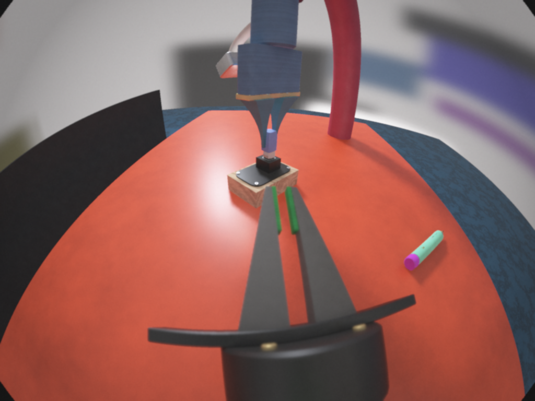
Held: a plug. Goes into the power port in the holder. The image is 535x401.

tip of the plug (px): (268,156)
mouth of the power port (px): (268,157)
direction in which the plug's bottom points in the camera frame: [-0.04, 0.79, 0.61]
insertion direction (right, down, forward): [-0.04, 0.80, 0.60]
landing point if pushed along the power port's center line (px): (268,157)
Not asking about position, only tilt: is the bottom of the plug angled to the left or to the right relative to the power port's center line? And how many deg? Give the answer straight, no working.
0 degrees
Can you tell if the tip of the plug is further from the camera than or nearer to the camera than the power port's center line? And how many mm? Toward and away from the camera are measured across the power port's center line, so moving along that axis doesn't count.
Can't tell exactly from this view: probably between 6.0 mm nearer and 9.0 mm further. I'd look again from closer, or from another side.
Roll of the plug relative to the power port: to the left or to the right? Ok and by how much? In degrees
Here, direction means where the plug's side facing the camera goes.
Unclear from this view: somewhere between 41 degrees left and 5 degrees right. A closer look or another angle would help.
